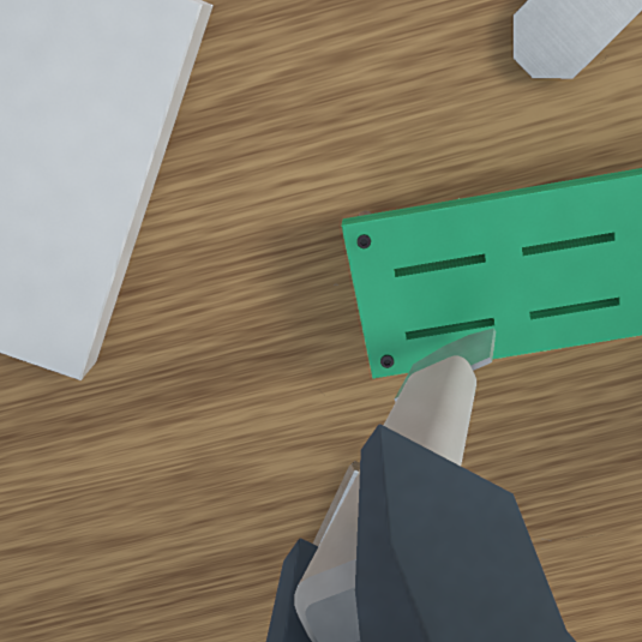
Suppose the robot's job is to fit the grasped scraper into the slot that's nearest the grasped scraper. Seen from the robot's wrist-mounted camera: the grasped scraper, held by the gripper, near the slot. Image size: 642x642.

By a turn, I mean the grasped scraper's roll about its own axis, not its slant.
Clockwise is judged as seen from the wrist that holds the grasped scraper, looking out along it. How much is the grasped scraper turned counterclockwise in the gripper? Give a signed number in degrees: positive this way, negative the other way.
-30

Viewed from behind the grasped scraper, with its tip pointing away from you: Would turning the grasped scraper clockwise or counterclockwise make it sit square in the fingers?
Counterclockwise
